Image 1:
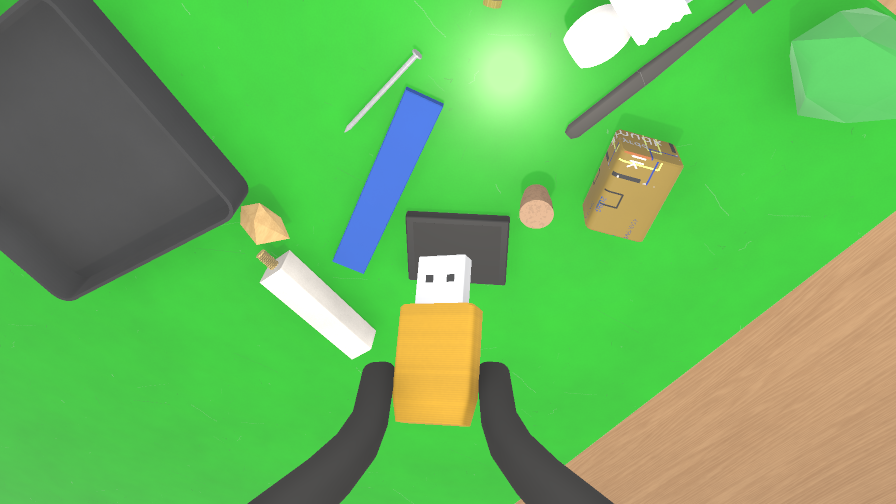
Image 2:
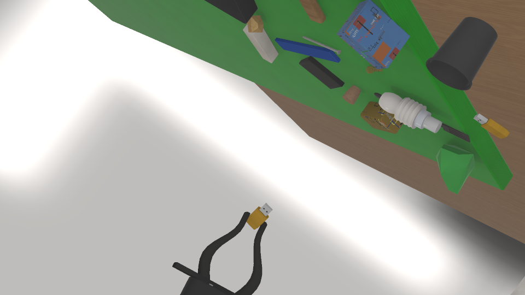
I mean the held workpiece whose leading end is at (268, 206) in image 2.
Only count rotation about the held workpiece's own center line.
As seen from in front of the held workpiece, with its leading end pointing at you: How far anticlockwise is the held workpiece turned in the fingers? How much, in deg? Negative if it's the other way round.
-22
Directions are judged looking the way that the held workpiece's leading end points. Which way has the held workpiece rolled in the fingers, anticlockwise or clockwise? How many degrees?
Anticlockwise, 22 deg
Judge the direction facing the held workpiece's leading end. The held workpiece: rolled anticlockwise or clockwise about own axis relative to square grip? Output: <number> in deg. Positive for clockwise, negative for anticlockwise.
22
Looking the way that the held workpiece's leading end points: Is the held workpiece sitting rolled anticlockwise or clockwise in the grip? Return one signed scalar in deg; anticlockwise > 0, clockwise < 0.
22
